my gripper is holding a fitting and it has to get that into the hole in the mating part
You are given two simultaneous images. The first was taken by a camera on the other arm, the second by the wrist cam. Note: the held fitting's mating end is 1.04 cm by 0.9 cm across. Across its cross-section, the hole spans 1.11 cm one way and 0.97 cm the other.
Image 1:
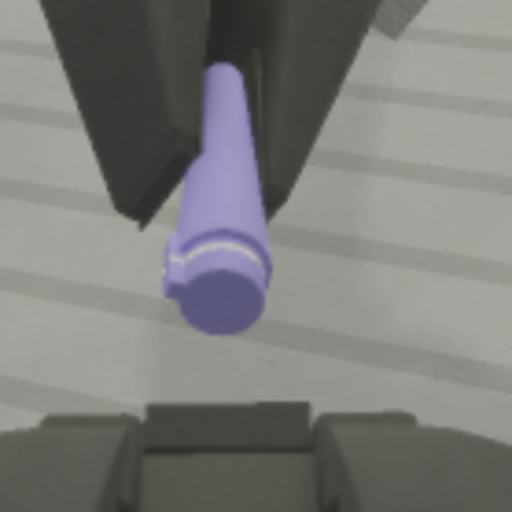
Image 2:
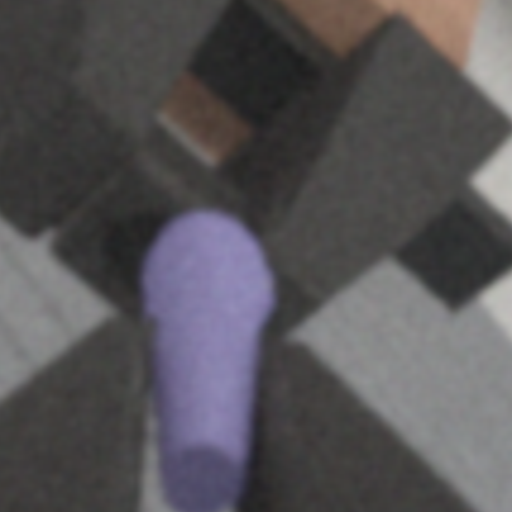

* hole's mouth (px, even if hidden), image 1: (228, 451)
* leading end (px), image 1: (221, 303)
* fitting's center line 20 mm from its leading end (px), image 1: (221, 193)
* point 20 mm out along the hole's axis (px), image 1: (227, 323)
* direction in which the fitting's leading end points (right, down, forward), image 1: [0.00, 0.68, -0.73]
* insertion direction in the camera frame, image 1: [0.00, 0.68, -0.73]
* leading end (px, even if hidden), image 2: (204, 257)
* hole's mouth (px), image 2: (148, 259)
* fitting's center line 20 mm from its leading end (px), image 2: (203, 341)
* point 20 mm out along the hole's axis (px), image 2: (140, 335)
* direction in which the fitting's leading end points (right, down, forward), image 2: [-0.06, -0.32, 0.94]
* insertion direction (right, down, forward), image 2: [-0.06, -0.32, 0.94]
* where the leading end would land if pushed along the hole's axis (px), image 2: (205, 211)
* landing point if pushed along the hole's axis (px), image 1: (221, 393)

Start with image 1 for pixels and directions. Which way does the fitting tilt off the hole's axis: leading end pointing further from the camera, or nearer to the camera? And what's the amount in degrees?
0°

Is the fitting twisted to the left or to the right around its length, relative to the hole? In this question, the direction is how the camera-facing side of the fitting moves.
right

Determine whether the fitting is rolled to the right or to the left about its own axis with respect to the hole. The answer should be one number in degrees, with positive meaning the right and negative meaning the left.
19

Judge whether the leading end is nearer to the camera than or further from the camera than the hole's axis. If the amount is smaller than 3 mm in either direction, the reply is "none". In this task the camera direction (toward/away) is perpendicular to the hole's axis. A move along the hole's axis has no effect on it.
nearer

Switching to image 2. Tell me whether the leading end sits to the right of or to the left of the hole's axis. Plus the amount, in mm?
right, 5 mm

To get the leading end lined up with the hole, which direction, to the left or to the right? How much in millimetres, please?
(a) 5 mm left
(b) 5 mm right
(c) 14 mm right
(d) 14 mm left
a

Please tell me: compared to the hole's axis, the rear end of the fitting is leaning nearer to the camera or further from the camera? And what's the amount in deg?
0°
